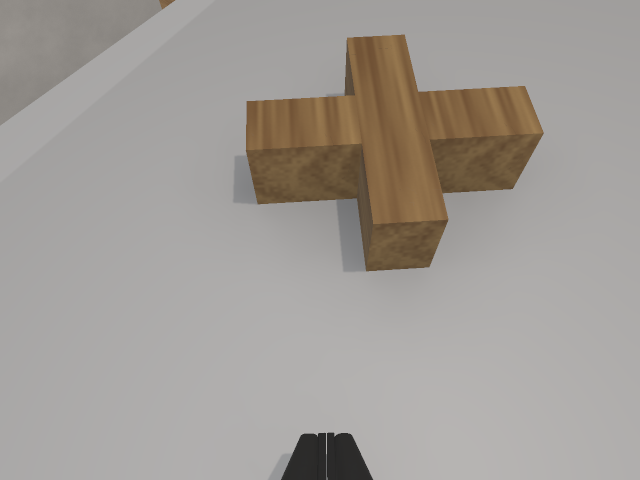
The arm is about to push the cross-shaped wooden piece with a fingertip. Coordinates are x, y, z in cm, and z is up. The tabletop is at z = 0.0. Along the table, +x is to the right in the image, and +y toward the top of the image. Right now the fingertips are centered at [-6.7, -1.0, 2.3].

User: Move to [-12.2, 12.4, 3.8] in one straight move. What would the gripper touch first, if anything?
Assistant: Nothing

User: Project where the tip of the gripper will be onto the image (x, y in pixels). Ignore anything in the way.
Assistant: [179, 64]

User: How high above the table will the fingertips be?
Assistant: 3.8 cm

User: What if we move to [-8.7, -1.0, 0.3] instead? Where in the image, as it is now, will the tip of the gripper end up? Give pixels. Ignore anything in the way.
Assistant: [259, 452]

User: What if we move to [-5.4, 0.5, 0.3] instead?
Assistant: [364, 398]

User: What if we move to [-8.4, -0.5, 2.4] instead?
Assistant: [262, 421]
